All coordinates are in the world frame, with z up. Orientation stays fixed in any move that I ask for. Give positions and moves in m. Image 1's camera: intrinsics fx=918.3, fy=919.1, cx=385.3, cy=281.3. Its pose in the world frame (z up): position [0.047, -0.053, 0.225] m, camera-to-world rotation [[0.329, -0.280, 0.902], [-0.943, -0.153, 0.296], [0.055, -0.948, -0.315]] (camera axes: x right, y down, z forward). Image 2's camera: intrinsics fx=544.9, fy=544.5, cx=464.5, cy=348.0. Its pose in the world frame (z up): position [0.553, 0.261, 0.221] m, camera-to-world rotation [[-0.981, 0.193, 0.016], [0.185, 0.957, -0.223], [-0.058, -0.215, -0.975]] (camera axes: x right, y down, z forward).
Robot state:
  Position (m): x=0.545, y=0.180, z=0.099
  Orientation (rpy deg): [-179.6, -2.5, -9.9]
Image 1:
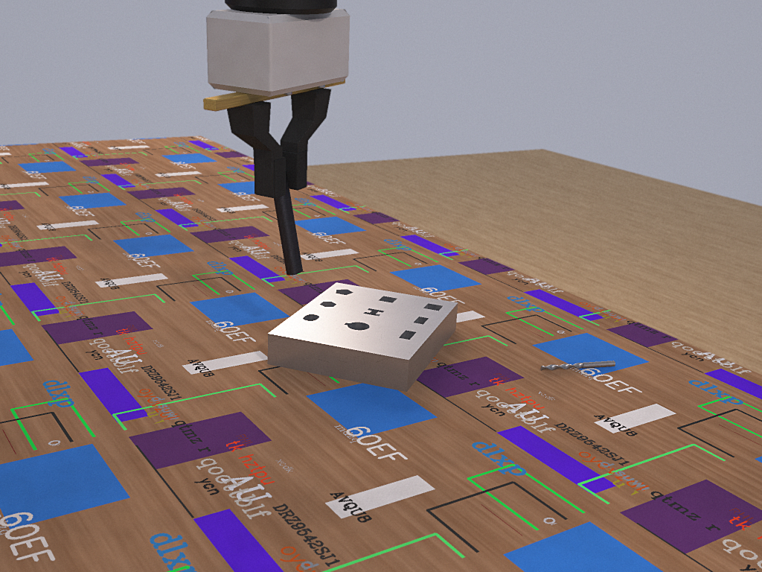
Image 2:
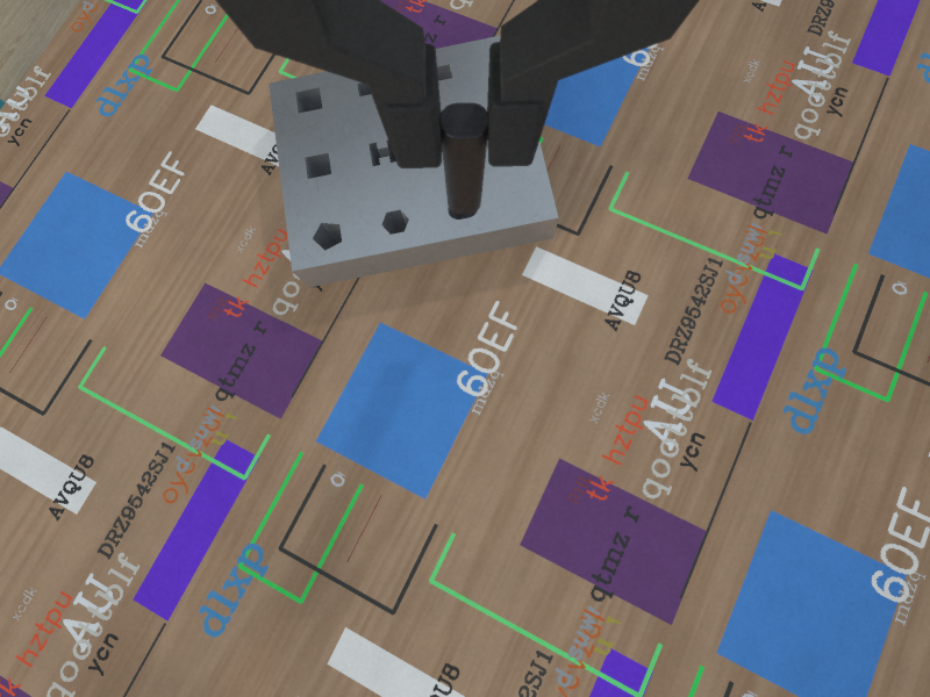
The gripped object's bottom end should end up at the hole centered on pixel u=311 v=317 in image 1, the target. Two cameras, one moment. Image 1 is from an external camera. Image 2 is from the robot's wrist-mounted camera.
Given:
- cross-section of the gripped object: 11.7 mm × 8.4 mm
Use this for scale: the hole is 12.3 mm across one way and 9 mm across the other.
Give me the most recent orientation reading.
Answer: [-179.6, -2.5, -9.9]
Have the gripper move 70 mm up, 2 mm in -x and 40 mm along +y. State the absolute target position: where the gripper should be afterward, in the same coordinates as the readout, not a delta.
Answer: x=0.543, y=0.220, z=0.169
